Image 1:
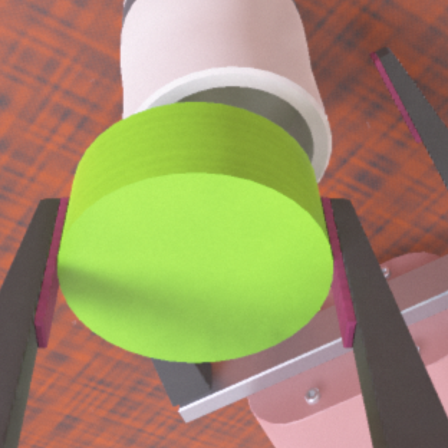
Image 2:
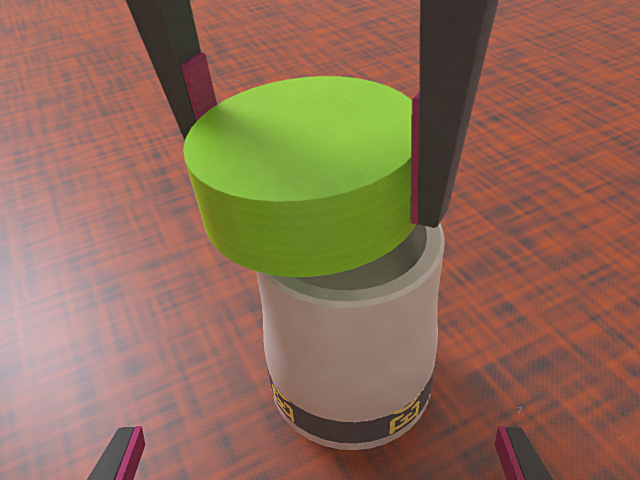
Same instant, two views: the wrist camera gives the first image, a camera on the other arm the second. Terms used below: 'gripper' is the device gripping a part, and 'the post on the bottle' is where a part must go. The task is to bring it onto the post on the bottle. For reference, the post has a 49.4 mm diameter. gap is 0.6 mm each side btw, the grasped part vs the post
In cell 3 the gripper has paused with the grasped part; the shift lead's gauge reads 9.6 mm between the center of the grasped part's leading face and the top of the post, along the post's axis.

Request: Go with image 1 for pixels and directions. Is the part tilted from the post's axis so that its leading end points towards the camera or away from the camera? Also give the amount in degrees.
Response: 0 deg

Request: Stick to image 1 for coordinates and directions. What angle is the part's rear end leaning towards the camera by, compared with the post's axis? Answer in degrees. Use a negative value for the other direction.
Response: 0

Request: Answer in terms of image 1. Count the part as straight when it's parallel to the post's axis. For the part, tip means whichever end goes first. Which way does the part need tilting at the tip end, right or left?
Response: Left

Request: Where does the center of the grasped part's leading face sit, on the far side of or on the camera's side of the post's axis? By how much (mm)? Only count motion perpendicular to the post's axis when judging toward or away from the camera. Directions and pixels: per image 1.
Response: 2.2 mm to the far side

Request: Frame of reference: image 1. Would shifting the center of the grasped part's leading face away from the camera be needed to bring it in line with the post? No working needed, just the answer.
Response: No
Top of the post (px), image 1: (227, 156)
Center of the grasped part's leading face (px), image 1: (195, 197)
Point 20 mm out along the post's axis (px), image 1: (236, 223)
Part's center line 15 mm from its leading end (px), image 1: (195, 253)
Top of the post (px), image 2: (347, 232)
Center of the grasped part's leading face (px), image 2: (312, 201)
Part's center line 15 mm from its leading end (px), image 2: (305, 149)
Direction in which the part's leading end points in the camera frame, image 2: [0.10, 0.76, 0.65]
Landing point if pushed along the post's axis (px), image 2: (314, 230)
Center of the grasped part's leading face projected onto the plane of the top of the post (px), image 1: (193, 167)
